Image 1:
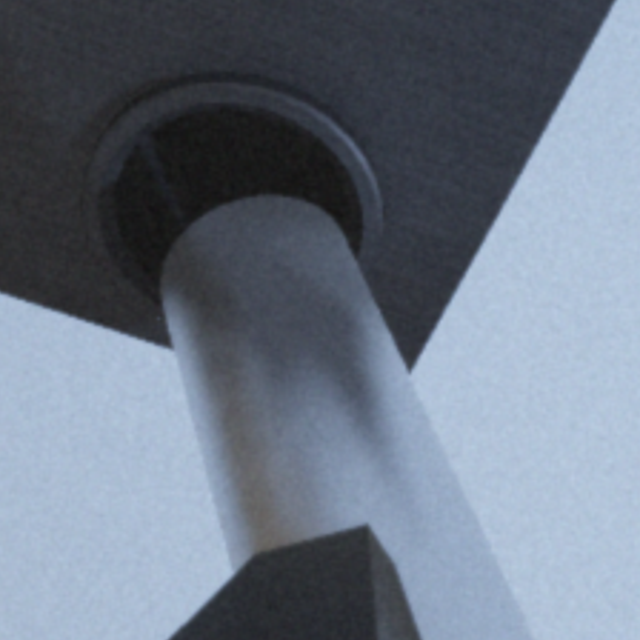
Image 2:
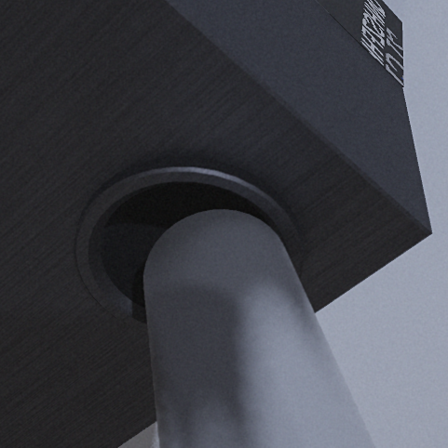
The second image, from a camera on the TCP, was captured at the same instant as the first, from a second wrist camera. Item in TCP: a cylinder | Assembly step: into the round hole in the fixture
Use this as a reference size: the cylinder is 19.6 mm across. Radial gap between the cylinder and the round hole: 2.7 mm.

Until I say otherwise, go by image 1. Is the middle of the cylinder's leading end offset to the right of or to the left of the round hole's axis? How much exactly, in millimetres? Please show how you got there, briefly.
Leading end at [251, 264], round hole at [229, 223]
Gap along the axis ≈ 2.6 mm
Pushed straight in, it lands at [254, 249]
Its miss has a component of 29.8 px right
Scale that way ≈ 9.63 px/mm
Offset = 29.8 / 9.63 = 3.1 mm
Answer: 3.1 mm right

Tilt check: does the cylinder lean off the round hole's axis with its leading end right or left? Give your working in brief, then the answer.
Leading end at [251, 264]
30 mm back along its center line: [330, 483]
If it were straight, that would be at [214, 476]
The difference has a component of 116.7 px right
At about 12.17 px/mm, that's 116.7 / 12.17 = 9.6 mm
Its back end leans asin(9.6 / 30) = 19° that way, so its leading end points left
Answer: left

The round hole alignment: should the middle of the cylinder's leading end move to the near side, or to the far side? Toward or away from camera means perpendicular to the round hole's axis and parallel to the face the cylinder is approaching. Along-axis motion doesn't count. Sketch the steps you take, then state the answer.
Image 1: leading end at [251, 264], round hole at [229, 223]
Image 2: leading end at [215, 270], round hole at [188, 262]
Let g be the gap along the axis, d the offset away from image 1's camera, and s the offset to the right in image 1
s ≈ 3.1 mm
In image 1 it looks 3.6 mm out along the axis: 0.56 g + 0.83 d - 0.02 s = 3.6
In image 2 it looks 3.7 mm across the axis (right is positive): 0.88 d + 0.47 s = 3.7
Solving: g = 2.8 mm, d = 2.5 mm
Answer: near side
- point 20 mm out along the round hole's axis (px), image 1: [201, 346]
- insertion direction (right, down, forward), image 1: [0.00, -0.57, 0.82]
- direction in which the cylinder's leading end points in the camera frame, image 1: [-0.31, -0.61, 0.73]
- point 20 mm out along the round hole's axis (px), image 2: [173, 371]
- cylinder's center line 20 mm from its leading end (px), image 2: [236, 347]
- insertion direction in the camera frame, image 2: [0.00, -0.57, 0.82]
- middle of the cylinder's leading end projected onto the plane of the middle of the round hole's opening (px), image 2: [217, 257]
